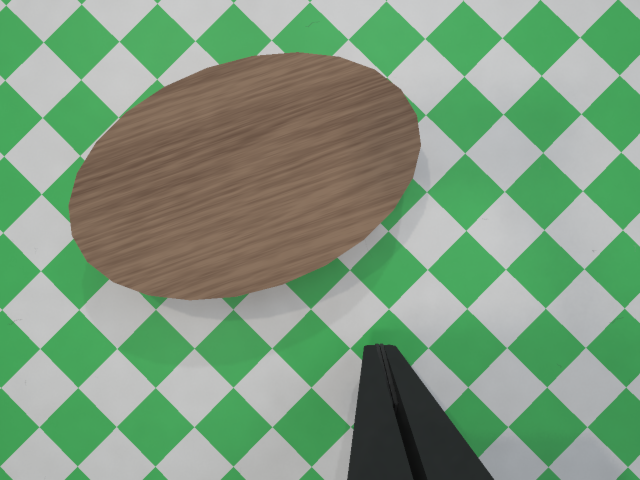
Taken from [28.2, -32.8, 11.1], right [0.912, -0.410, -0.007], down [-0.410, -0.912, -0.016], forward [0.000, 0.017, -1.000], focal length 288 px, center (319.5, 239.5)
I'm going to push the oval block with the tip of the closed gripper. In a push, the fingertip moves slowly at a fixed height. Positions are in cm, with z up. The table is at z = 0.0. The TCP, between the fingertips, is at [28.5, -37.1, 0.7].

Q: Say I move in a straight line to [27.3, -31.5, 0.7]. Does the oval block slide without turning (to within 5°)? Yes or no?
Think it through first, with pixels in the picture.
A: The push goes from [378, 351] to [283, 219].
In the picture, it goes mostly up.
The center of mass is at [249, 180].
The push's line passes through the center of mass.
Pushing up, through the center of mass, slides it with almost no turn.
Answer: Yes

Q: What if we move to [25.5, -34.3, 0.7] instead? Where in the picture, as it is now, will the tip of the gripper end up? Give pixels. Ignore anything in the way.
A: [270, 312]

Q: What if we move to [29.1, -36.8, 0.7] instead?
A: [389, 337]
